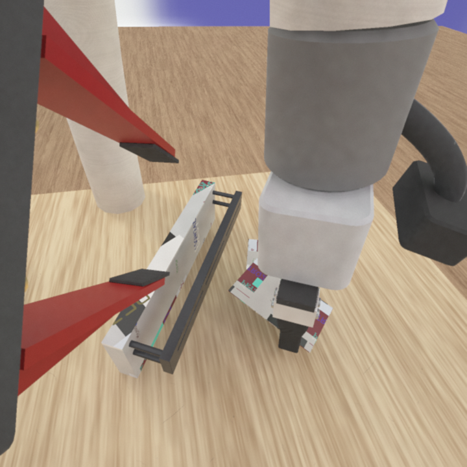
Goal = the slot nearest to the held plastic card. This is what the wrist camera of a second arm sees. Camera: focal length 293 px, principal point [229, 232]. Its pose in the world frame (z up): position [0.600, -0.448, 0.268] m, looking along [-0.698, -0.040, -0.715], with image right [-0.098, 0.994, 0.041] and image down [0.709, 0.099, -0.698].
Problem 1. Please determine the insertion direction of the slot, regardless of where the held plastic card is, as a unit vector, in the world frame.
[-0.18, -0.98, 0.00]
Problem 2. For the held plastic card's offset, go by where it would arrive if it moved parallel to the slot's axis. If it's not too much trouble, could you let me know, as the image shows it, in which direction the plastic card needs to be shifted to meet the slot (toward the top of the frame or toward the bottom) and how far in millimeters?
Toward the top of the frame, 3.7 mm
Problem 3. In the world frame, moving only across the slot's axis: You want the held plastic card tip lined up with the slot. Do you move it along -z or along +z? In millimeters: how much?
8.4 mm +z
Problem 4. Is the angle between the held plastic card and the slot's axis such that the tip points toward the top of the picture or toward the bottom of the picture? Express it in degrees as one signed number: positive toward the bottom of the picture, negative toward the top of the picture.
-21
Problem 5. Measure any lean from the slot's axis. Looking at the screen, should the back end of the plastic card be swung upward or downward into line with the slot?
upward
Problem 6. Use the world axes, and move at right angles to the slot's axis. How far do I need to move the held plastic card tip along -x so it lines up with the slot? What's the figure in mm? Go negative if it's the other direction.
-1.7
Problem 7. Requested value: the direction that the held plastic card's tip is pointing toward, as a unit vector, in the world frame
[-0.50, -0.85, 0.16]
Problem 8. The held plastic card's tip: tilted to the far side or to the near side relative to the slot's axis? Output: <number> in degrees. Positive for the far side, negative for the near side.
5
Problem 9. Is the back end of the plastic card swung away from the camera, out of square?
No
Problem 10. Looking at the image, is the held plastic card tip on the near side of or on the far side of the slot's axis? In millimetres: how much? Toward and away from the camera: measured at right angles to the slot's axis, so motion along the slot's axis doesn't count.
Unclear from this view: somewhere between 4.0 mm to the near side and 17.0 mm to the far side. A closer look or another angle would help.
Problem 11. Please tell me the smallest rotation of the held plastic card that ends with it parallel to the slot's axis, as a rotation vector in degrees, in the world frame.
[9, -2, 20]
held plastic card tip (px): [244, 272]
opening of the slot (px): [215, 261]
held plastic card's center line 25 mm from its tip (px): [265, 287]
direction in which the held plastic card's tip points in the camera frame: [-0.79, -0.55, 0.27]
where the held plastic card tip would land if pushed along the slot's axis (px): [216, 265]
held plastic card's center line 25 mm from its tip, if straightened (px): [269, 279]
